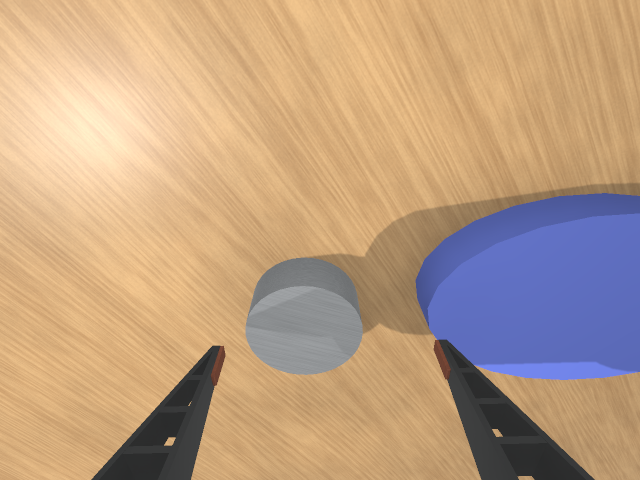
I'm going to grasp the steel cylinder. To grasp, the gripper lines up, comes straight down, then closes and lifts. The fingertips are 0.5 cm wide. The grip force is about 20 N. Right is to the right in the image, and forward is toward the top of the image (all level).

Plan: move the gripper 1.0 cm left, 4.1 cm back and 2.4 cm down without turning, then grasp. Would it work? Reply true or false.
false

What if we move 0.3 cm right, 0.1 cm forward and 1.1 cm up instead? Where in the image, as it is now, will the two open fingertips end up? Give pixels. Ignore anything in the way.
(226, 373) and (452, 367)

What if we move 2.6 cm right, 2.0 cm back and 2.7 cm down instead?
(299, 337) and (466, 333)

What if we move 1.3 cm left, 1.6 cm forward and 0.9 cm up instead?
(173, 333) and (410, 327)

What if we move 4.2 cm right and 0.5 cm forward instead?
(337, 340) and (549, 334)
